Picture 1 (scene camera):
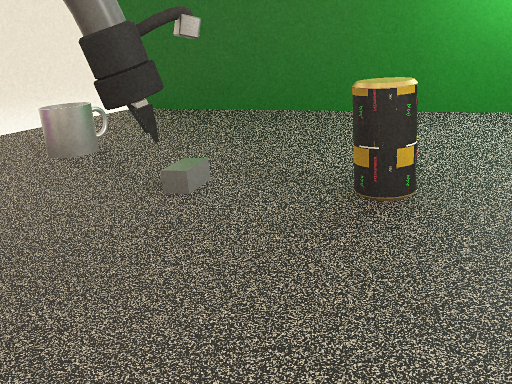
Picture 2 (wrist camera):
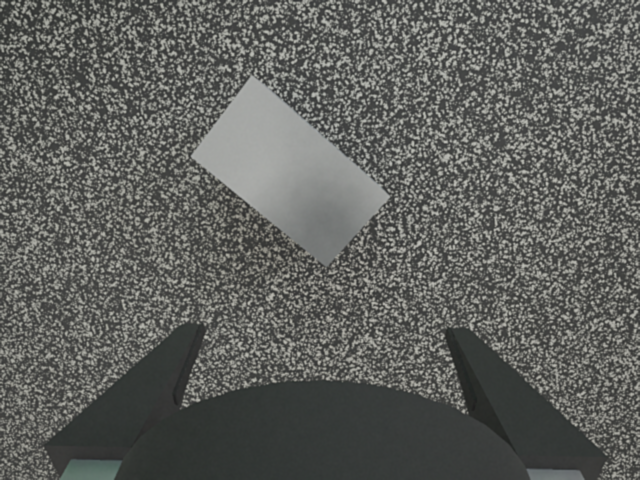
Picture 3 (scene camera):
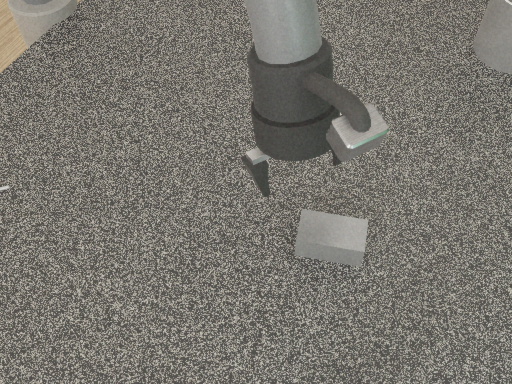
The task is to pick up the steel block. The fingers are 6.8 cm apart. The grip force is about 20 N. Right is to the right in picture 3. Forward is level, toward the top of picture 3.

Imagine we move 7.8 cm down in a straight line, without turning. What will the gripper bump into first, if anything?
The table
